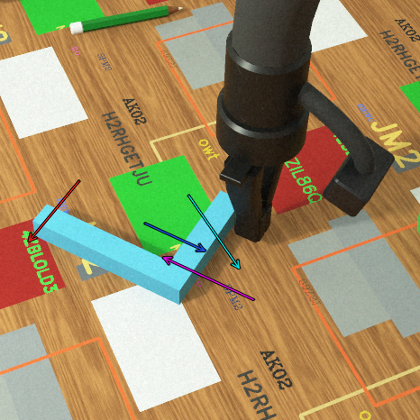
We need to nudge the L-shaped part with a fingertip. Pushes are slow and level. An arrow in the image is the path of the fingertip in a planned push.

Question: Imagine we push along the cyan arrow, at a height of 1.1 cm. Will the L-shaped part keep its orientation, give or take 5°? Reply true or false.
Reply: false

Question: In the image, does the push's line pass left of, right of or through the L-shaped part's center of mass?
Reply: Right of it

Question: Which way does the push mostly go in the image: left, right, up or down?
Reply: down

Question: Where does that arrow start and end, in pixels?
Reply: From [188, 195] to [238, 268]
